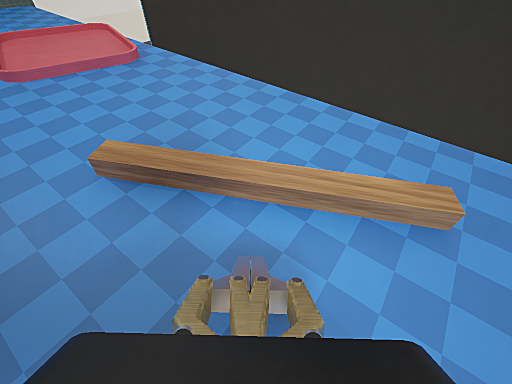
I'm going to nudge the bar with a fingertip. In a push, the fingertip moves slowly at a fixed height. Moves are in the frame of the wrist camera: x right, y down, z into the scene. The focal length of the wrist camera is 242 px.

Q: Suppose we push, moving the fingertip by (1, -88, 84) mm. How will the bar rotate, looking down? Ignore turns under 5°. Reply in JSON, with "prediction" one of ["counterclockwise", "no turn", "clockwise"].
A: {"prediction": "clockwise"}
